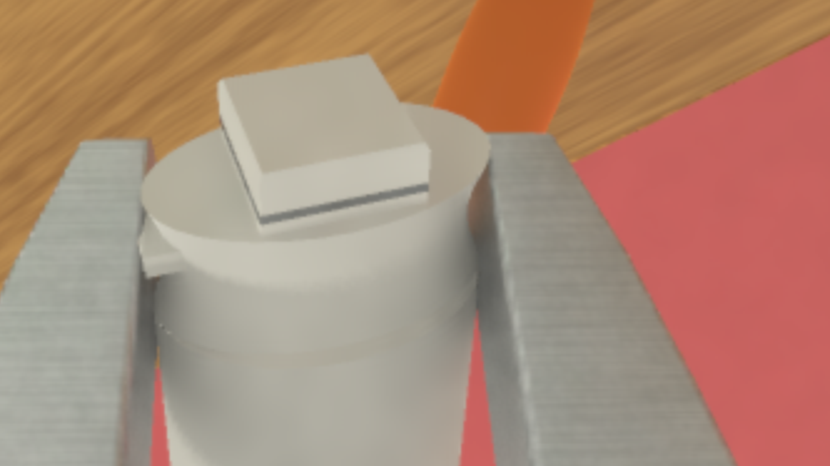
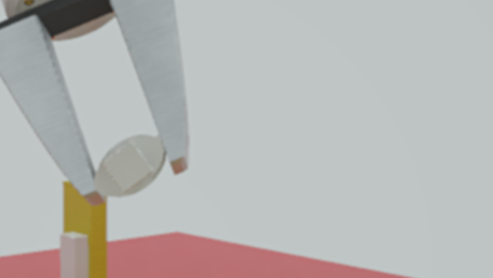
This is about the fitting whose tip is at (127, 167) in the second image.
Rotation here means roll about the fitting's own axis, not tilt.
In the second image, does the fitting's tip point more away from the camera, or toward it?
Toward
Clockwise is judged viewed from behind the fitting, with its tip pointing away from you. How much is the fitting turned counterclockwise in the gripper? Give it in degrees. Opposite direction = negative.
-16
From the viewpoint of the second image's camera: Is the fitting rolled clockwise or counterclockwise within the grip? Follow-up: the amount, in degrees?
Counterclockwise, 16°
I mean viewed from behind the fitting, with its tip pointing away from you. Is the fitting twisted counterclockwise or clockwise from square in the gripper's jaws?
Clockwise
